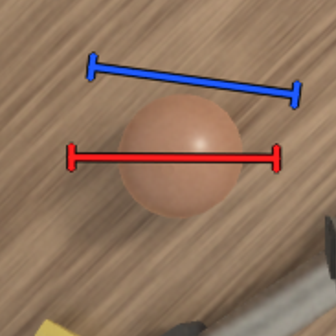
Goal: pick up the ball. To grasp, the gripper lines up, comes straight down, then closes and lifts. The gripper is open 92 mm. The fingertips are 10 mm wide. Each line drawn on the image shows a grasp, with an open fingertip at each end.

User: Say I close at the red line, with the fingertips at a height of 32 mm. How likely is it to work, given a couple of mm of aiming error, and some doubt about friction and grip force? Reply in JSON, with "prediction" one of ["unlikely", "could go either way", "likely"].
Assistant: {"prediction": "likely"}
